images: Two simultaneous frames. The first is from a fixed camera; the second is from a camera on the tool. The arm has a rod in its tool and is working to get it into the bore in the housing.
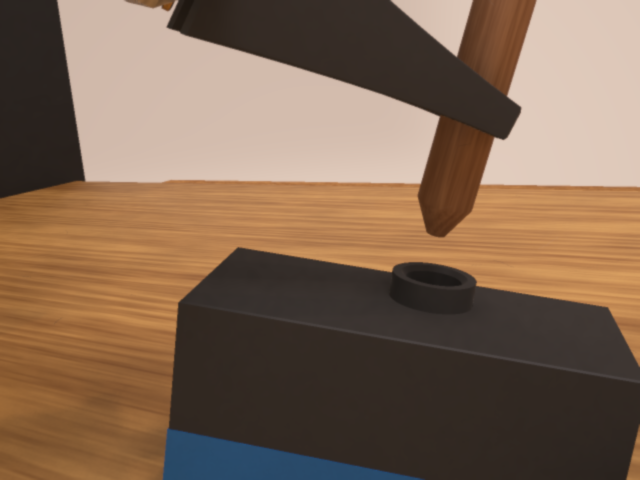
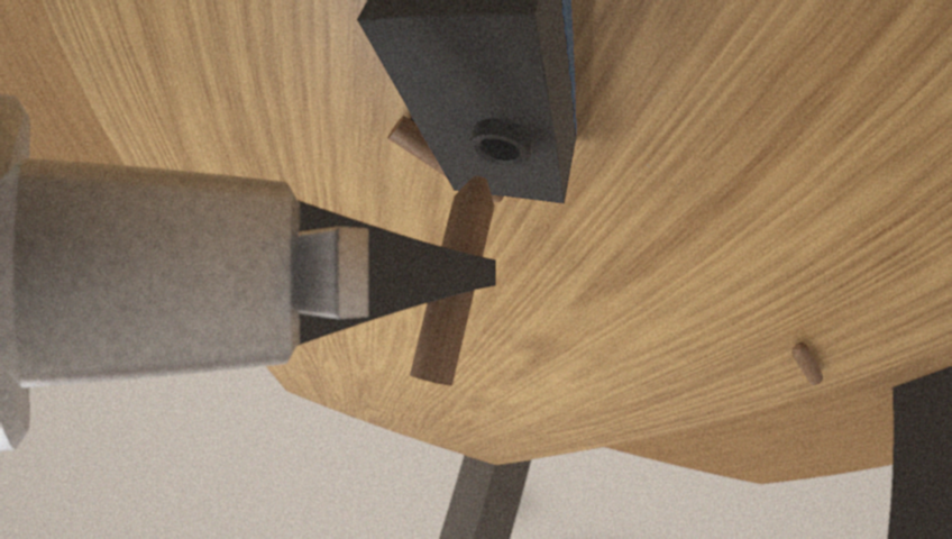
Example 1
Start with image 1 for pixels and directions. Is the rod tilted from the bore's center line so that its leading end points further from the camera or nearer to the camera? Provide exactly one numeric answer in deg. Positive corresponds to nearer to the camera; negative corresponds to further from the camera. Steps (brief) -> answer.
If it were straight, the rod would be seen about 76° from end-on
It's seen about 75° from end-on
Its rear end leans 76 - 75 = 1° nearer to the camera, so its leading end points further from the camera
Answer: -1

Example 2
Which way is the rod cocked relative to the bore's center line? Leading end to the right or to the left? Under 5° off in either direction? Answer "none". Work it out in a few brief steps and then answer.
Leading end at (435, 234)
50 mm back along its center line: (494, 35)
If it were straight, that would be at (467, 30)
The difference has a component of 26.9 px to the right
At about 4.32 px/mm, that's 26.9 / 4.32 = 6.2 mm
Its rear end leans asin(6.2 / 50) = 7° that way, so its leading end points to the left
Answer: left

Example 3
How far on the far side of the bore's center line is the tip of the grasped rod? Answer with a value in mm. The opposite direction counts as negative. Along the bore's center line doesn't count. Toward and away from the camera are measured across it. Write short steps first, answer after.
Image 1: leading end at (435, 234), bore at (434, 275)
Image 2: leading end at (479, 178), bore at (498, 152)
Let g be the gap along the axis, d the offset away from image 1's camera, and s the offset to the right in image 1
s ≈ -1.4 mm
In image 1 it looks 10.2 mm out along the axis: 0.96 g + 0.28 d = 10.2
In image 2 it looks -3.9 mm across the axis (right is positive): 0.95 d + 0.3 s = -3.9
Solving: g = 11.7 mm, d = -3.7 mm
Answer: -3.7
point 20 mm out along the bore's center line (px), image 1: (446, 200)
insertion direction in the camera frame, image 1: [-0.11, 0.96, 0.25]
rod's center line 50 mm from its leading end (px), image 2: (444, 325)
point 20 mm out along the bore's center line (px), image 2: (485, 203)
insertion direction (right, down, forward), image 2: [0.23, -0.94, 0.27]
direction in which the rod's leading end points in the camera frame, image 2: [0.23, -0.96, 0.15]
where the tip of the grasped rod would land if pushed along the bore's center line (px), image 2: (487, 149)
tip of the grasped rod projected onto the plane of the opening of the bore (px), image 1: (428, 278)
